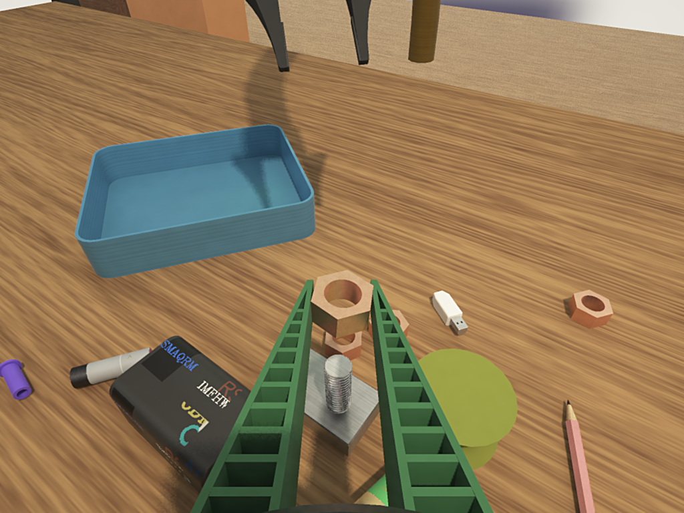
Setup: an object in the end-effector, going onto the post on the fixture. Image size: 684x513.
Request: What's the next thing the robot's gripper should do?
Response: Tilt the object's top 3.5° left, pivoting on its bottom. Move the object 0.2 cm left and 0.6 cm farther from the camera. Then push it straight on.
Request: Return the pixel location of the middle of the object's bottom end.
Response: [341, 312]
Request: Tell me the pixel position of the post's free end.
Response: [338, 365]
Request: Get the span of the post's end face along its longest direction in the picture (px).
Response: 26
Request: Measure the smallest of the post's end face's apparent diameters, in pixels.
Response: 22
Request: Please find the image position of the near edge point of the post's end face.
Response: [338, 377]
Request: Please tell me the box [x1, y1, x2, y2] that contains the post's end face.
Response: [325, 354, 351, 377]
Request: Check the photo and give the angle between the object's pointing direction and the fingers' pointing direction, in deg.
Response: 73.5
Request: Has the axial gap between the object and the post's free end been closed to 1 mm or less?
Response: No
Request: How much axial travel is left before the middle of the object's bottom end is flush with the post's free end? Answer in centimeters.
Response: 5.2 cm
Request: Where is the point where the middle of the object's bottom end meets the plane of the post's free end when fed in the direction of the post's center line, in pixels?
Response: [341, 375]
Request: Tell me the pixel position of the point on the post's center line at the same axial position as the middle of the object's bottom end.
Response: [337, 302]
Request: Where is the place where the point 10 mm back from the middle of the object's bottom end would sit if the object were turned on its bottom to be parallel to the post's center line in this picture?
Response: [341, 298]
